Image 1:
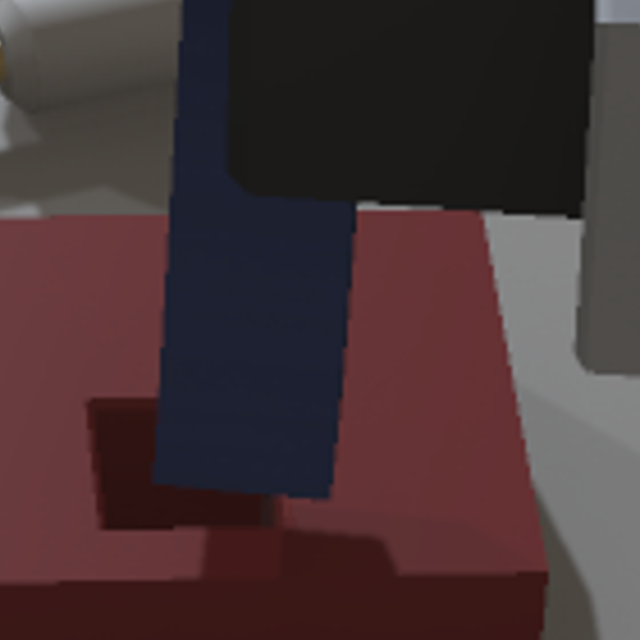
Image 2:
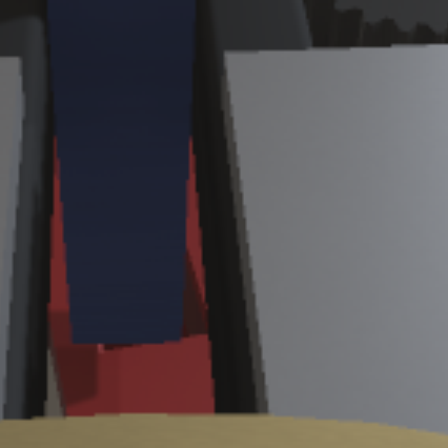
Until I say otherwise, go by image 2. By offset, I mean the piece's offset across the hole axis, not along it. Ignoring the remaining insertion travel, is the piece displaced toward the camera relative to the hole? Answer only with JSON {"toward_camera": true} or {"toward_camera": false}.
{"toward_camera": true}
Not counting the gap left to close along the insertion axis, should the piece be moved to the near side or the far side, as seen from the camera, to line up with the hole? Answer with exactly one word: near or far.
far
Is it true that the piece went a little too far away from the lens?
No
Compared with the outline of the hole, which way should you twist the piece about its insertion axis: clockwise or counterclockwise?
Twist it counterclockwise.
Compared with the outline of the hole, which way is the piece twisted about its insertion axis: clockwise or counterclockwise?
It's twisted clockwise.
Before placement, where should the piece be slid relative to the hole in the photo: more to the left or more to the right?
It should be slid more to the right.
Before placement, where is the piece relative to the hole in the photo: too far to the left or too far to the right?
It's too far to the left.
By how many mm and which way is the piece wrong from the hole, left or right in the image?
2.8 mm left
